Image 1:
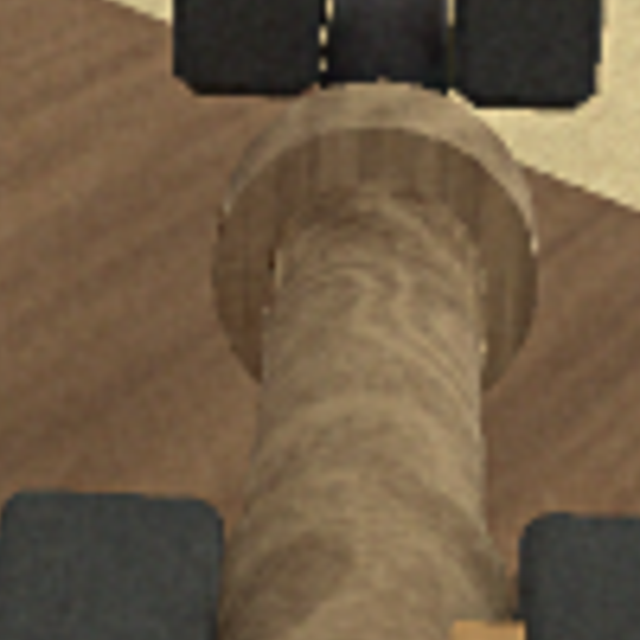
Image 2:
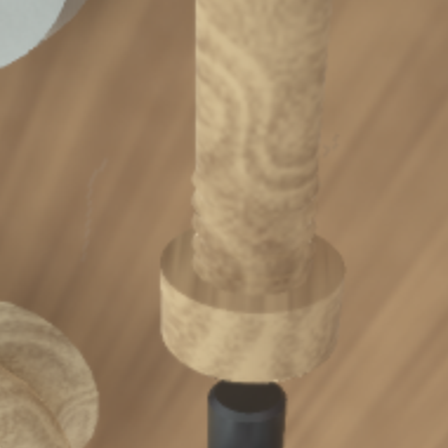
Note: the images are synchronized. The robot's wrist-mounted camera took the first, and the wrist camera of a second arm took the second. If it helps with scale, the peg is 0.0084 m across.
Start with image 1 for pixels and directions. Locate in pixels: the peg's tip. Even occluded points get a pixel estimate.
(381, 169)
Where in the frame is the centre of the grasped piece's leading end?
(378, 230)
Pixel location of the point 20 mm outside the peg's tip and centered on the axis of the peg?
(374, 298)
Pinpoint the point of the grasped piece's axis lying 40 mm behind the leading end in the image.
(362, 552)
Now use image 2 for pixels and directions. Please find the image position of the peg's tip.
(247, 392)
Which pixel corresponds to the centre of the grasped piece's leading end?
(250, 332)
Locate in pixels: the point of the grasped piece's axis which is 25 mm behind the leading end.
(260, 88)
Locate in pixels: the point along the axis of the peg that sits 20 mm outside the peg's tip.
(254, 219)
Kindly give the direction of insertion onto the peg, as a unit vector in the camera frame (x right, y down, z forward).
[-0.05, 0.74, 0.67]
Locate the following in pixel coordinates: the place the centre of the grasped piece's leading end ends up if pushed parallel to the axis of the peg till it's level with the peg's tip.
(248, 385)
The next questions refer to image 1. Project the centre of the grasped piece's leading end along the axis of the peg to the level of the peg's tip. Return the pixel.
(380, 189)
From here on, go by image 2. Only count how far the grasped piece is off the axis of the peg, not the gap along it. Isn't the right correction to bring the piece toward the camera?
Yes
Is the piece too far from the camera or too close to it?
Too far from the camera, by 1.3 mm.
